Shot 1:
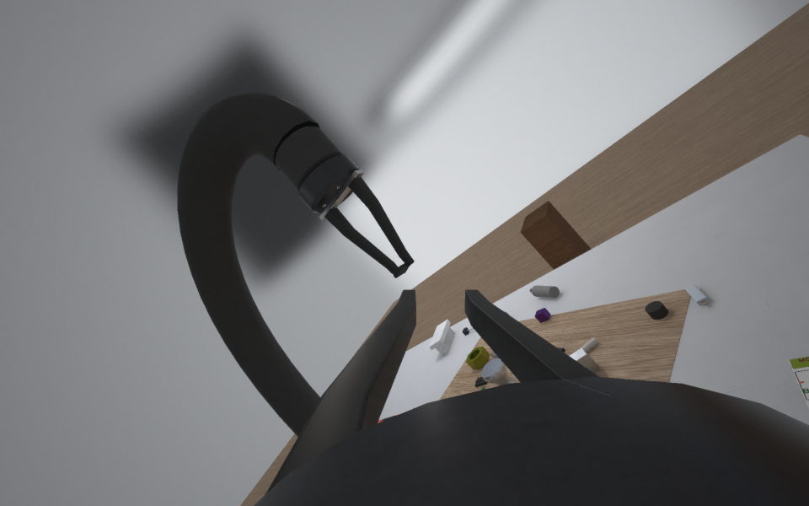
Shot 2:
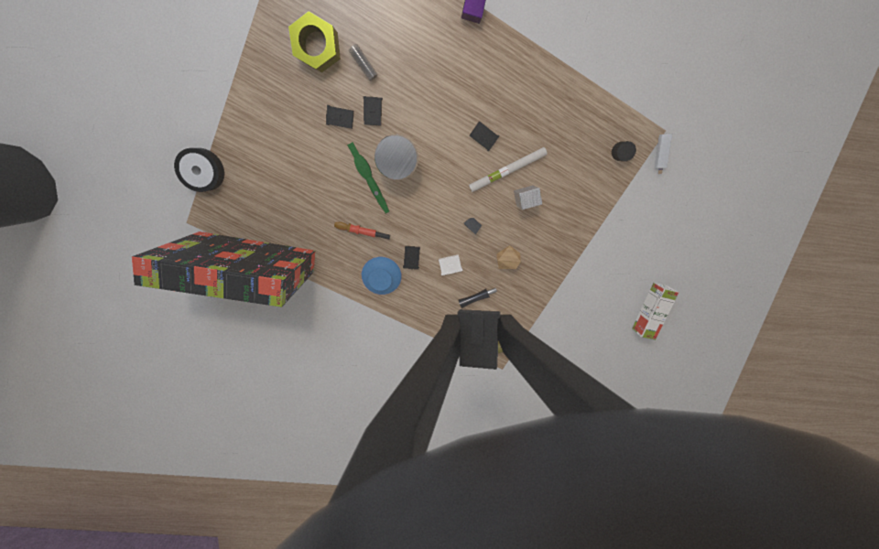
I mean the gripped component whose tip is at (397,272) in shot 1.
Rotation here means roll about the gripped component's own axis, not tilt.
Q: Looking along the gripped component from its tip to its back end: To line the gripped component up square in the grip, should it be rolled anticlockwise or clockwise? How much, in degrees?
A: 14° clockwise
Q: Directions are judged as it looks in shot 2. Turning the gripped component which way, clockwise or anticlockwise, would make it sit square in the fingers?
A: anticlockwise
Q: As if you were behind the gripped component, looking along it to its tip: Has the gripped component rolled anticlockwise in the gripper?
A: no
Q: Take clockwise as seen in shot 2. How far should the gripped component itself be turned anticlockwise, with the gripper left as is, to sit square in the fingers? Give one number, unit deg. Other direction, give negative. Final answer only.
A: +14
